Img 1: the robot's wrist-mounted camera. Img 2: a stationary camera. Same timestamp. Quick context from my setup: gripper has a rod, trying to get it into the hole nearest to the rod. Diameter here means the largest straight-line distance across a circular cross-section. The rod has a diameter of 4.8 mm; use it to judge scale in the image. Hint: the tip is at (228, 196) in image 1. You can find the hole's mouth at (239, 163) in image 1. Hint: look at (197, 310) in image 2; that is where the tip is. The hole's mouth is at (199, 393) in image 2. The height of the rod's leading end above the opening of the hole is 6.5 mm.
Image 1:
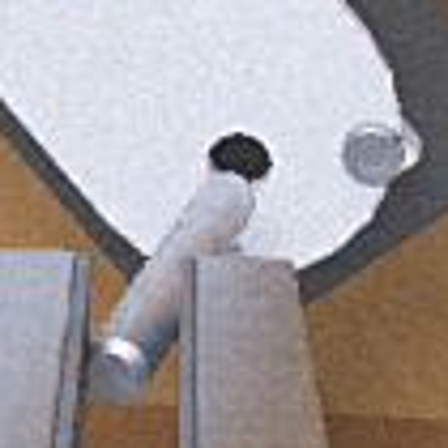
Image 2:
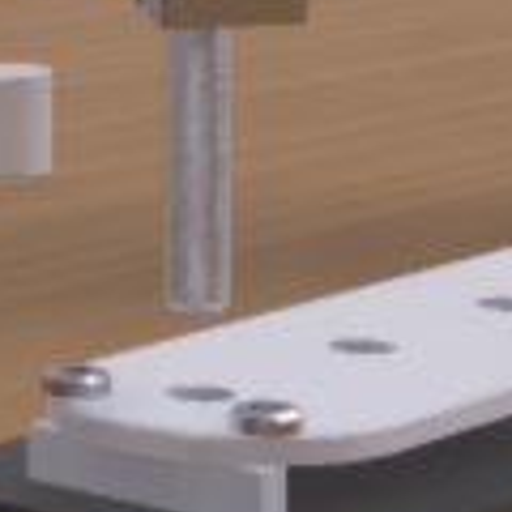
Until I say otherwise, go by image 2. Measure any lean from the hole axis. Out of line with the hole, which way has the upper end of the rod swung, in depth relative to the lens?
Away from the lens
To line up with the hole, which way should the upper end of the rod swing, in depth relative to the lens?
Toward the lens
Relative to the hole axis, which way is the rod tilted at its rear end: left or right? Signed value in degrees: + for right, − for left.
-1
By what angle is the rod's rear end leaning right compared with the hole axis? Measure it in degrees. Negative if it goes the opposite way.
-1
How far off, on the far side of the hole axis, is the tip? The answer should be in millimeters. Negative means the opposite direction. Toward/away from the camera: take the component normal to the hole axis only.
0.1
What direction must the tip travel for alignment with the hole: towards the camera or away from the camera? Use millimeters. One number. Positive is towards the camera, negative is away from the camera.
0.1
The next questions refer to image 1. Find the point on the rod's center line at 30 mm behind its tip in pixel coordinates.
(122, 360)
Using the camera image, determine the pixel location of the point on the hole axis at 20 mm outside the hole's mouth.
(210, 267)
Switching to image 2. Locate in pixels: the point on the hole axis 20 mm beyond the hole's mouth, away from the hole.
(203, 137)
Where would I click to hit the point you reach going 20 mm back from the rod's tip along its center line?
(197, 50)
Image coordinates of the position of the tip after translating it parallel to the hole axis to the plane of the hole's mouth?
(196, 393)
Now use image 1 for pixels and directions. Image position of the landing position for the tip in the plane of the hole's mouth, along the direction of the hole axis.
(237, 165)
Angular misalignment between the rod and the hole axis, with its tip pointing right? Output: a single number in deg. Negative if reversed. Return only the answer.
8
